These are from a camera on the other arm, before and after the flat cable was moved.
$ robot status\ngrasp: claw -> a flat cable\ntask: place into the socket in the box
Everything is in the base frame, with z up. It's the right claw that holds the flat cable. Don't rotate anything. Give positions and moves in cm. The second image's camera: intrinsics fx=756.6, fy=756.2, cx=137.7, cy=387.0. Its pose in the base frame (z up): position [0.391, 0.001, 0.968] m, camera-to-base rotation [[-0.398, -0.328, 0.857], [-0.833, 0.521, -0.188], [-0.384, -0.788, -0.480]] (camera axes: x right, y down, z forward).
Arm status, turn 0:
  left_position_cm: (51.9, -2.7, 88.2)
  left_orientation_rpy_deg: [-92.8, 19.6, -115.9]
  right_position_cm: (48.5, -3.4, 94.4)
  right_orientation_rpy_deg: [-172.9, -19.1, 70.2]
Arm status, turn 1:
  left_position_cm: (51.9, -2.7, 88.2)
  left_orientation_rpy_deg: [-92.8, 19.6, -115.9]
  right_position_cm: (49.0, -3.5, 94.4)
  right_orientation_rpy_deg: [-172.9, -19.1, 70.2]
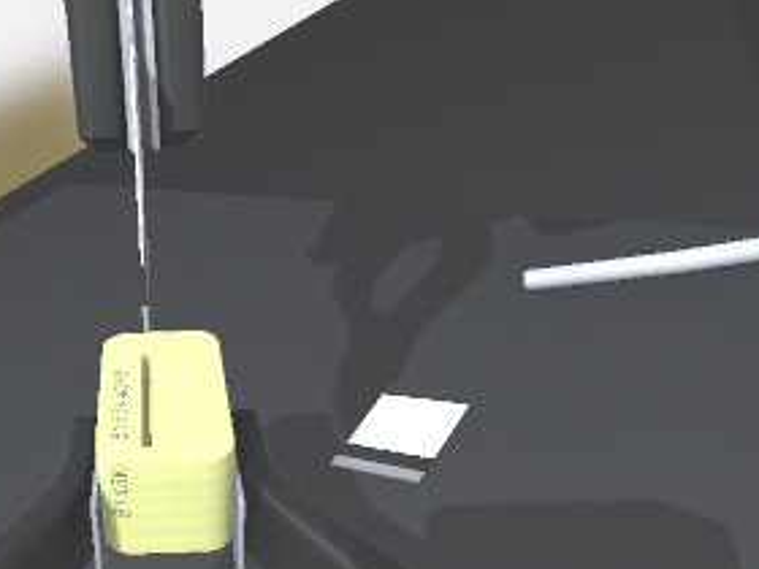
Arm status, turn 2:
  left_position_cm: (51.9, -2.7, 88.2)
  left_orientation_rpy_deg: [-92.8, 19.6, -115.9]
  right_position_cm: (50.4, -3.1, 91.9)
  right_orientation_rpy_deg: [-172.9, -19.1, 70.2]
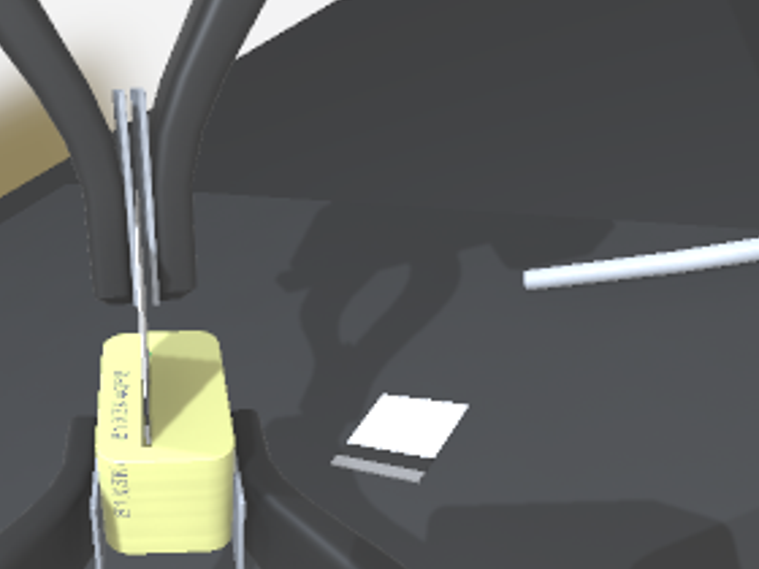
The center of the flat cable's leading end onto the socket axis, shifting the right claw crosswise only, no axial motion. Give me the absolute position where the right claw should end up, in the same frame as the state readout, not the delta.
(50.4, -3.1, 91.9)
